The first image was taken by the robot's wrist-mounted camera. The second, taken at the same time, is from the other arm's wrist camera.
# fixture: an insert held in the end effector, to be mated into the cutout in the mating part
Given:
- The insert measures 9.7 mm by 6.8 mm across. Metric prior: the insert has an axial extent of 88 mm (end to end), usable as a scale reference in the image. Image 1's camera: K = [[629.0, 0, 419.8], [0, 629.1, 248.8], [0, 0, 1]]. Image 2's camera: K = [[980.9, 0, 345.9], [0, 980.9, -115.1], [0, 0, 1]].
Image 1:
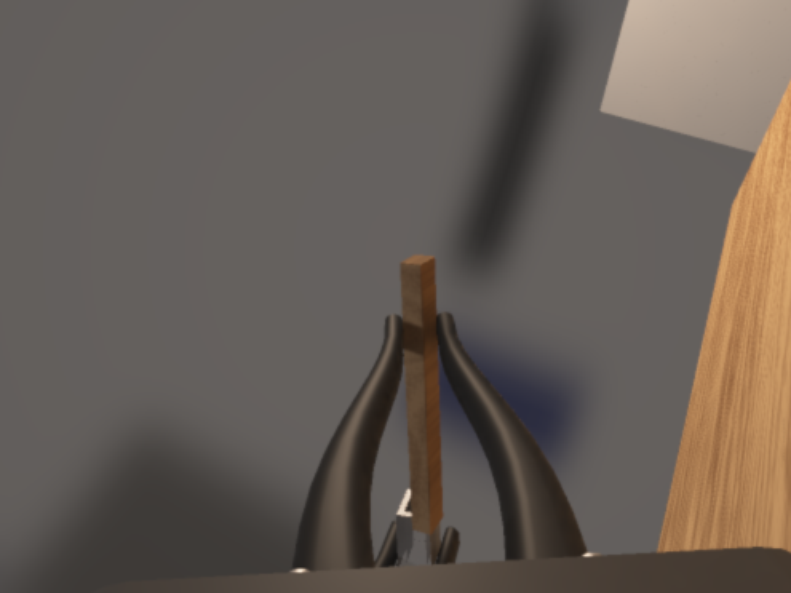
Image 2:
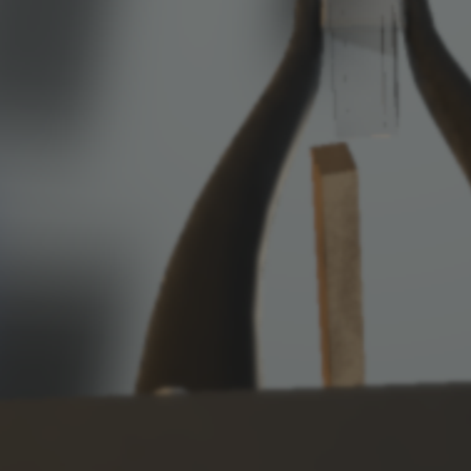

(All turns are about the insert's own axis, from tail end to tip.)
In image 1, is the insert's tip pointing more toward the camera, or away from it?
Away
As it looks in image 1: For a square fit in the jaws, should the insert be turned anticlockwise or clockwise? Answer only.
Anticlockwise
